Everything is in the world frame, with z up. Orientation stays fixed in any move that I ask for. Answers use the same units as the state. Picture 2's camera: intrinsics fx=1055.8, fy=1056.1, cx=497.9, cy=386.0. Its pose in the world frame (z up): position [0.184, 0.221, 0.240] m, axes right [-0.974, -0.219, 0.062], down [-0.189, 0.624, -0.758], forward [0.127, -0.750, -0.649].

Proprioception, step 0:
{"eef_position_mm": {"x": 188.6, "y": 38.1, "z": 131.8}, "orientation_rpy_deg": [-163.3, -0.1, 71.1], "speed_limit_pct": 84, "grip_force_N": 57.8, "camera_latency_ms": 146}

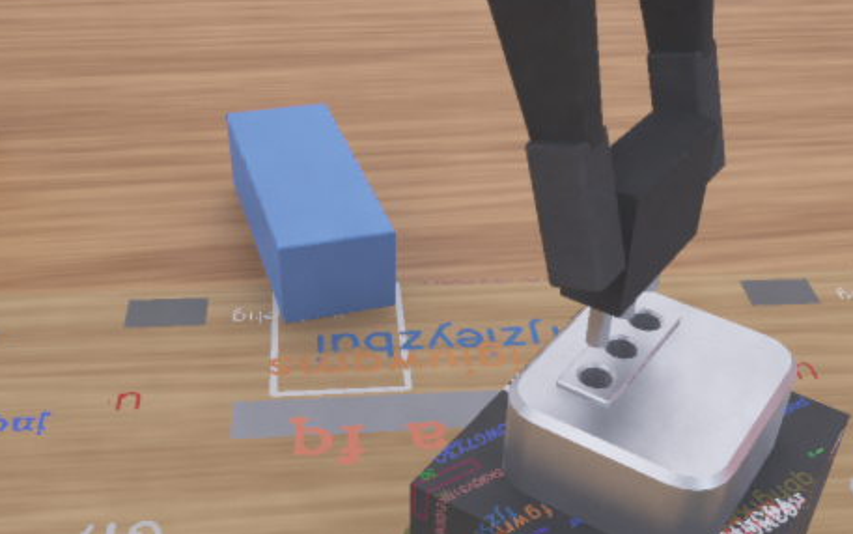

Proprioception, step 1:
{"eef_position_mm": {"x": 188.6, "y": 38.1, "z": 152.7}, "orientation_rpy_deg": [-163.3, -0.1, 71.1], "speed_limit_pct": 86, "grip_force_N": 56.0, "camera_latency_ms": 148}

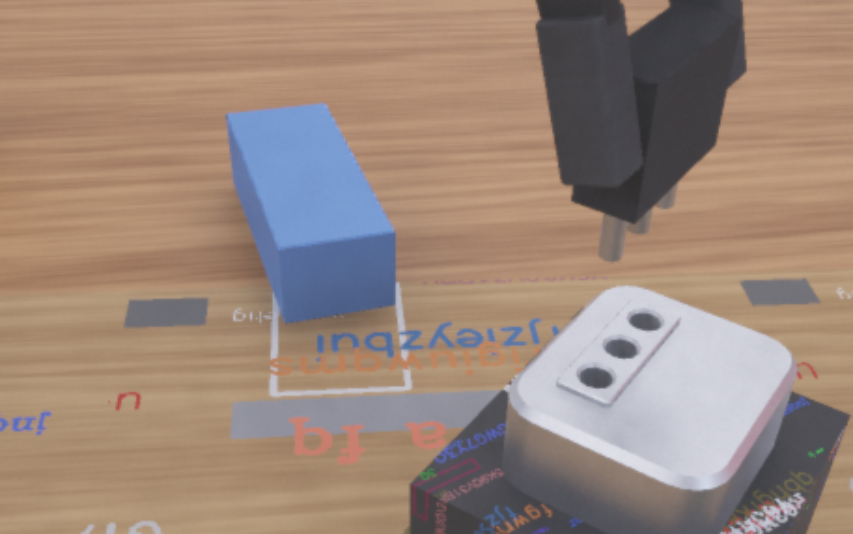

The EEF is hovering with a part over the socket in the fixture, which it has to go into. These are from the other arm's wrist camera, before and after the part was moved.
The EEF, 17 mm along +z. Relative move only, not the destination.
{"x": 0.0, "y": 0.0, "z": 17.0}
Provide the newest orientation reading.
[-163.3, -0.1, 71.1]
